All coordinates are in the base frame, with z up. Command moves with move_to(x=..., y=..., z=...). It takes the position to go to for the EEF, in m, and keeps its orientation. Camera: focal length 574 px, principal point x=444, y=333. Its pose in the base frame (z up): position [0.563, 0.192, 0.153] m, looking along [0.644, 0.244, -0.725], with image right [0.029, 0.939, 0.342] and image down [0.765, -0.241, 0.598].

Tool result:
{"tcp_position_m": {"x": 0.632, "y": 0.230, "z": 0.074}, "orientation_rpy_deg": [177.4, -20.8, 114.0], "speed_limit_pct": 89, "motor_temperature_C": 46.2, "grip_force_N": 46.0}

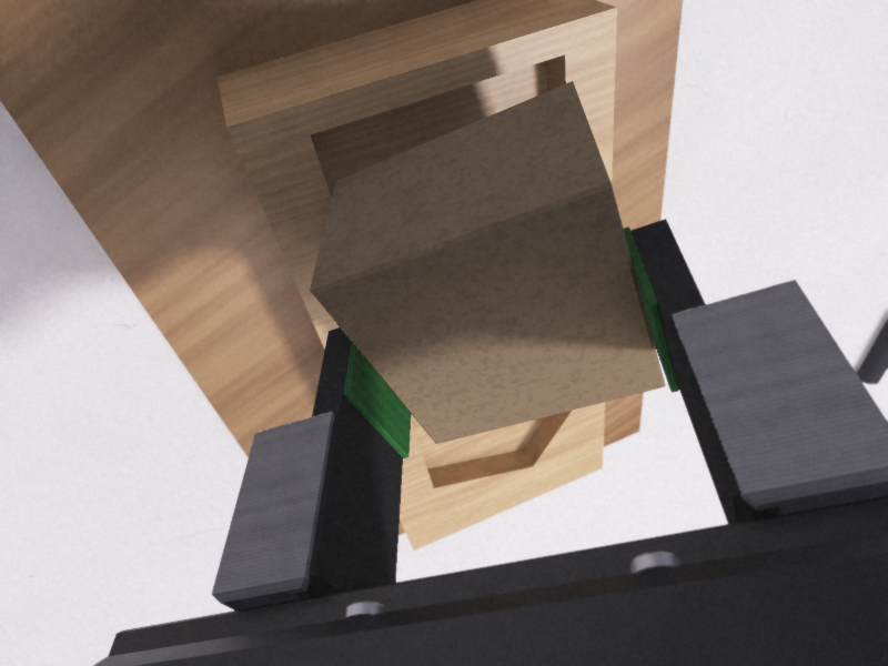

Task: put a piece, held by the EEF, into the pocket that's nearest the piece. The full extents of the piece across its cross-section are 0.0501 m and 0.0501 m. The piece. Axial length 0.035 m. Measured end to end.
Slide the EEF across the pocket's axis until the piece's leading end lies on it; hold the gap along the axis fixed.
move_to(x=0.633, y=0.227, z=0.074)

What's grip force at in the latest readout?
46.0 N
